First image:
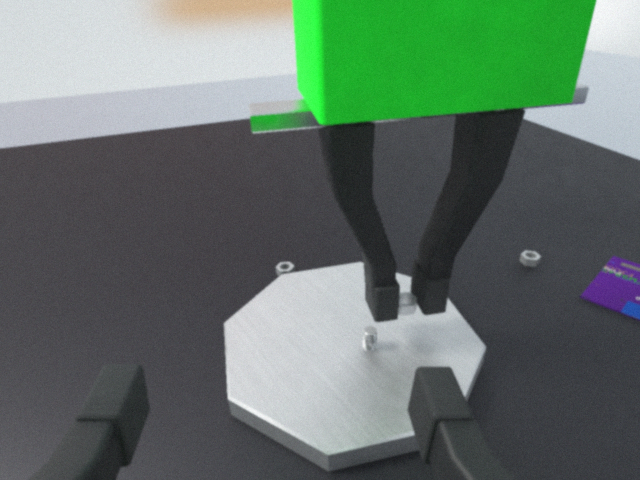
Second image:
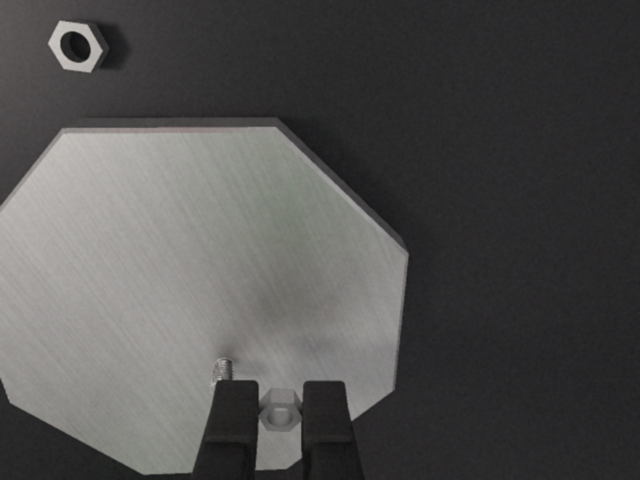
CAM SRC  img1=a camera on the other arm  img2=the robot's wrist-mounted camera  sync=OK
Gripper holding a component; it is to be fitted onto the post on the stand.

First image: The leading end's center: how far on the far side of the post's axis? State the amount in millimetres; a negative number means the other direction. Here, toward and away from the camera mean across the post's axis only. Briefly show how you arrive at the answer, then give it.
The first image: leading end at (404, 308), post at (370, 330)
The second image: leading end at (280, 401), post at (220, 390)
Let g be the gap along the axis, d the offset away from the first image's camera, and s the offset to the right in the first image
s ≈ 14.1 mm
In the first image it looks 9.9 mm out along the axis: 0.74 g + 0.67 d - 0.03 s = 9.9
In the second image it looks 0.8 mm out along the axis: 0.7 g - 0.7 d + 0.12 s = 0.8
Solving: g = 6.7 mm, d = 8.0 mm
Final answer: 8.0

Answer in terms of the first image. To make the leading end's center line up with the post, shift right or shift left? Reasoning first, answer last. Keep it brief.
Leading end at (404, 308), post at (370, 330)
Gap along the axis ≈ 6.7 mm
Pushed straight on, it lands at (403, 320)
Its miss has a component of 32.7 px right
Scale that way ≈ 2.32 px/mm
Offset = 32.7 / 2.32 = 14.1 mm
Final answer: Left

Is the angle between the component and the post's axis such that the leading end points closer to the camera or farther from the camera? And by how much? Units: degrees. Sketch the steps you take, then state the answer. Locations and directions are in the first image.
If it were straight, the component would be seen about 51° from end-on
It's seen about 51° from end-on
Its back end leans 51 - 51 = 0°
Final answer: 0°
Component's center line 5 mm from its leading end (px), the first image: (405, 299)
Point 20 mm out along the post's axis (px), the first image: (371, 292)
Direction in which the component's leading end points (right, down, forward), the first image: [0.04, 0.86, 0.50]
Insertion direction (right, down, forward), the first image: [0.04, 0.86, 0.50]
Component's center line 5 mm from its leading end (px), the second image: (280, 417)
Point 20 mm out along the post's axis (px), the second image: (209, 454)
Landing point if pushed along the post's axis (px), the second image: (281, 382)
